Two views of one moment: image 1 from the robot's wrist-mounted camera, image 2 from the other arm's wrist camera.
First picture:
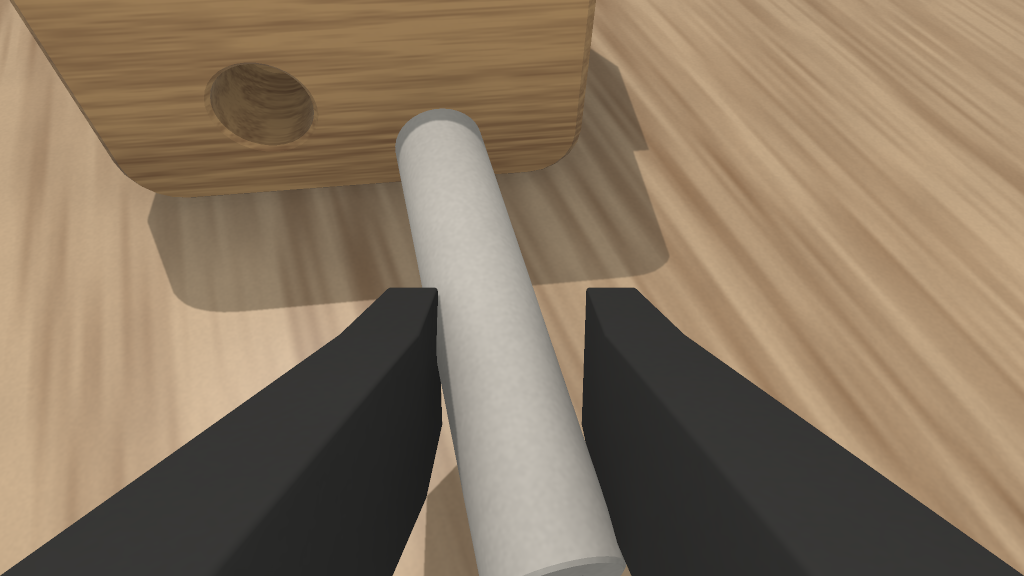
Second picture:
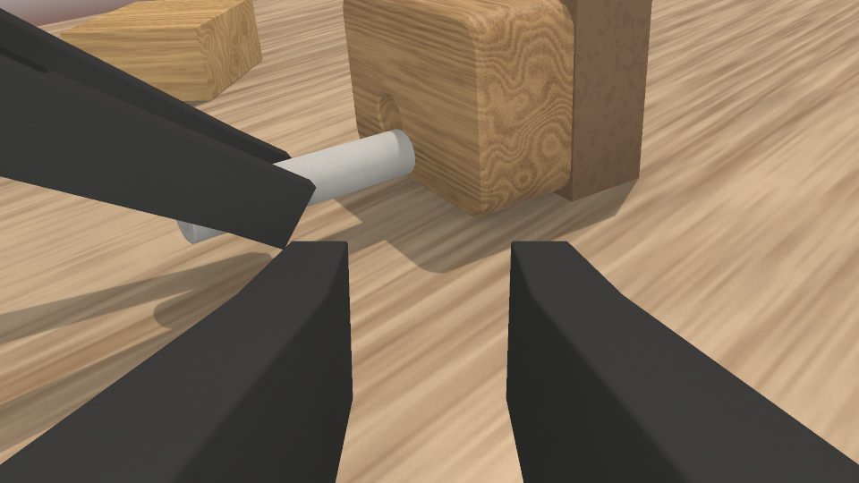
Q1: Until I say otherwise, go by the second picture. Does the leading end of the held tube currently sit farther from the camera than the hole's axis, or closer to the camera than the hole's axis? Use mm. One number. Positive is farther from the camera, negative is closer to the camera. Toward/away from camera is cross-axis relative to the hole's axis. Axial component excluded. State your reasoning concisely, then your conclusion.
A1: The second picture: leading end at [401, 151], hole at [389, 117]
The first picture: leading end at [439, 146], hole at [262, 110]
Let g be the gap along the axis, d the offset away from the second picture's camera, and s the offset downward in the second picture
s ≈ 12.5 mm
In the second picture it looks -1.0 mm out along the axis: 0.91 g + 0.42 d - 0.01 s = -1.0
In the first picture it looks 29.0 mm across the axis (right is positive): -0.69 d + 0.73 s = 29.0
Solving: g = 12.3 mm, d = -28.8 mm
=> -28.8
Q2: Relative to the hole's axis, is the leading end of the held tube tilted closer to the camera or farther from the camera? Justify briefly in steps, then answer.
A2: Leading end at [401, 151]
30 mm back along its center line: [322, 175]
If it were straight, that would be at [317, 175]
The difference has a component of 3.9 px closer to the camera
At about 1.05 px/mm, that's 3.9 / 1.05 = 3.7 mm
Its tail end leans asin(3.7 / 30) = 7° that way, so its leading end points farther from the camera
=> farther
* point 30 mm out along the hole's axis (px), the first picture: [239, 230]
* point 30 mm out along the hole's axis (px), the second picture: [314, 136]
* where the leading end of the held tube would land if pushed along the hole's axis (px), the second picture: [433, 142]
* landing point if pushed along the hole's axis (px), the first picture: [435, 101]
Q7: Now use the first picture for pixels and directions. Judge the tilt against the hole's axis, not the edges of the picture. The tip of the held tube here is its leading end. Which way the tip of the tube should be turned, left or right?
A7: It should be turned to the right.
